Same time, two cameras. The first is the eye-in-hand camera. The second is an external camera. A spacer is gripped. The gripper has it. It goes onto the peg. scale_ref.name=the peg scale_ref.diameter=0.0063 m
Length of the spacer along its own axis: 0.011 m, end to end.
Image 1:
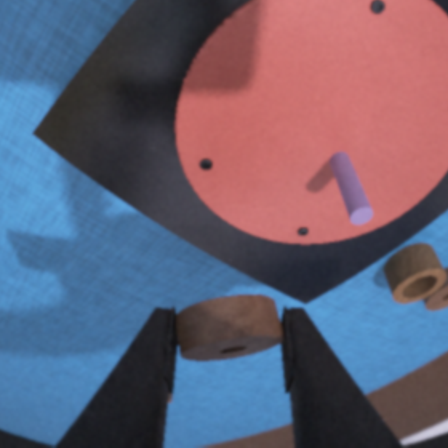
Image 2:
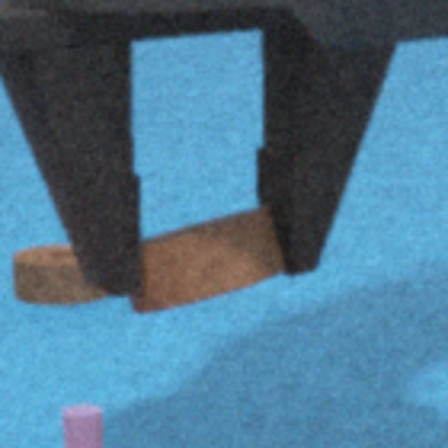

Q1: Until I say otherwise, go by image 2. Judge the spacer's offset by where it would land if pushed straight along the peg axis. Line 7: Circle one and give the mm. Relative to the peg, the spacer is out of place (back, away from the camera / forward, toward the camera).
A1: Back, away from the camera, 38 mm
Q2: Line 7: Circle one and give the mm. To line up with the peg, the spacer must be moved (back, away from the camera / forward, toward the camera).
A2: Forward, toward the camera, 38 mm
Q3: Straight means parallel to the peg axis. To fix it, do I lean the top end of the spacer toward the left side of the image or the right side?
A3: Right side
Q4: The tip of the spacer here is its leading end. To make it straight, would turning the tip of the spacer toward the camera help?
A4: No
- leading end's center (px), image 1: [225, 311]
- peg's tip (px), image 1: [361, 216]
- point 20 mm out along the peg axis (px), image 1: [384, 277]
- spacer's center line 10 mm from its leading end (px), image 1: [232, 345]
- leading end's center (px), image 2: [208, 291]
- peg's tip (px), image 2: [82, 410]
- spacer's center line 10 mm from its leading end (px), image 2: [193, 236]
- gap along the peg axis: 10 mm
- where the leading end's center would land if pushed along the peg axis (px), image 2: [209, 347]
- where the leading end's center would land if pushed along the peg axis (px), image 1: [225, 283]
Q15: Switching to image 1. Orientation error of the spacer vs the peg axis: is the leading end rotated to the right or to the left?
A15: left
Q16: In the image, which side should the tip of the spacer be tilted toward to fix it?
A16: Right
